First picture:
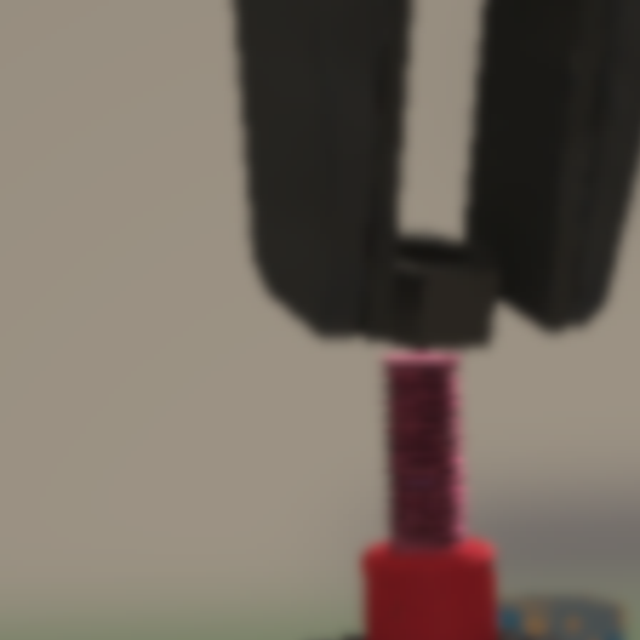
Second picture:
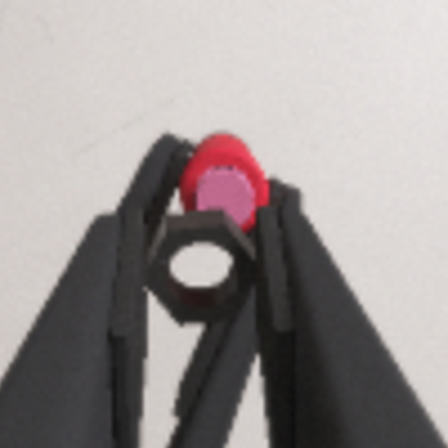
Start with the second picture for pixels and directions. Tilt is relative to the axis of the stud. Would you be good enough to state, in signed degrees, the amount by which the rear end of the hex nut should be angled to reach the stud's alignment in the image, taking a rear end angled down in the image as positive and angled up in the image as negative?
-15°

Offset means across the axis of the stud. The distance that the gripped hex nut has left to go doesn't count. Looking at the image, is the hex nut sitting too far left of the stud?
Yes

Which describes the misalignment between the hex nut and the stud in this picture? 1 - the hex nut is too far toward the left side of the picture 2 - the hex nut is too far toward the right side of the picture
1

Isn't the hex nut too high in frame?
No
